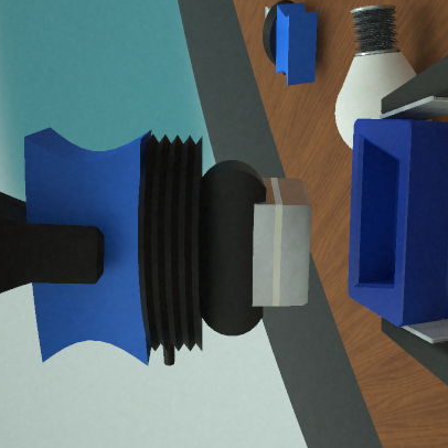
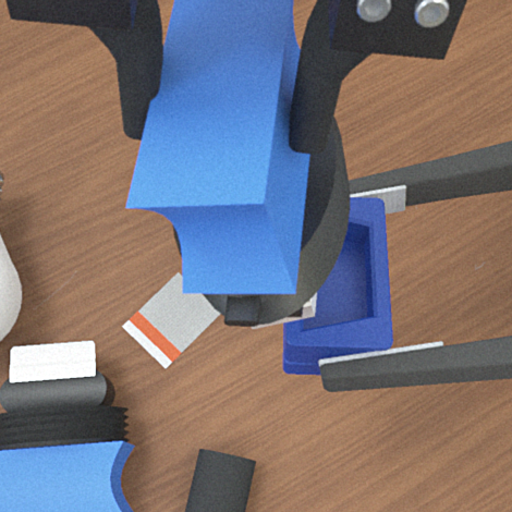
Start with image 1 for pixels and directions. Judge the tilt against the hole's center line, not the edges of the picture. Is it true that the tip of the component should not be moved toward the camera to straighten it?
Yes

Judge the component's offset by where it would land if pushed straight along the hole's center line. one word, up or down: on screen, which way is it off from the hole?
down

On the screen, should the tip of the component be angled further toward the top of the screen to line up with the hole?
Yes

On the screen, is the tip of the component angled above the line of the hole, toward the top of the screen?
No

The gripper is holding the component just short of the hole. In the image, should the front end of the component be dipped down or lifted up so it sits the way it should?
up

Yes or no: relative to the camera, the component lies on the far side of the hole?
Yes
